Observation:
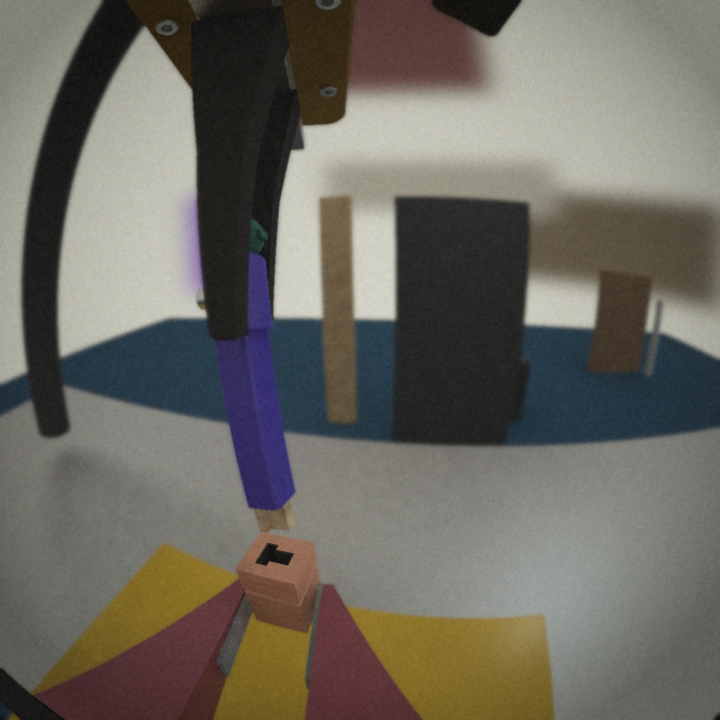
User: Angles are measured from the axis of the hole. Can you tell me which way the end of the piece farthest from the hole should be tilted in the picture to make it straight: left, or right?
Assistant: Right

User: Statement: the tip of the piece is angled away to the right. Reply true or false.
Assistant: true

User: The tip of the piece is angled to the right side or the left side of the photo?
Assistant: It is angled to the right side.

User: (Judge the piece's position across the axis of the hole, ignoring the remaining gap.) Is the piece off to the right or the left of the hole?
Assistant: It's off to the right.

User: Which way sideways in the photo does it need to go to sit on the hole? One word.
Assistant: left

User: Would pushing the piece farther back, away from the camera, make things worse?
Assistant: No

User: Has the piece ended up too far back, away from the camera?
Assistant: No

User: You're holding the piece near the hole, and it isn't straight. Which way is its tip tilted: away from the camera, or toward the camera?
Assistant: toward
